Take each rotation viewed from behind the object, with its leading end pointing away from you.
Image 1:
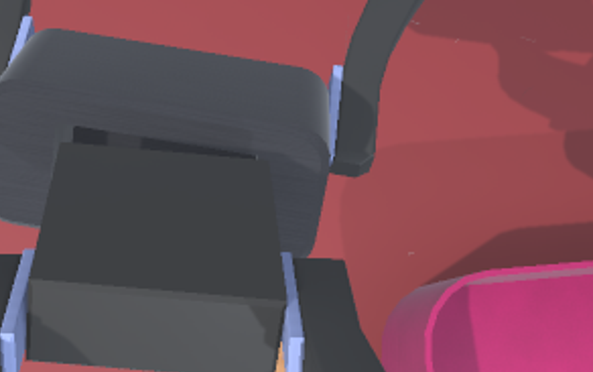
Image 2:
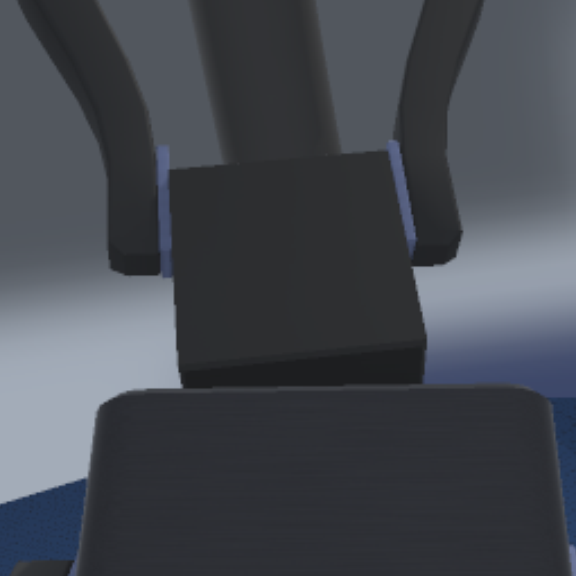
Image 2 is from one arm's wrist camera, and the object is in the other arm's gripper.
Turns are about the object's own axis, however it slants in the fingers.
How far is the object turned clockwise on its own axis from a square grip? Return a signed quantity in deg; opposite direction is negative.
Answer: +5
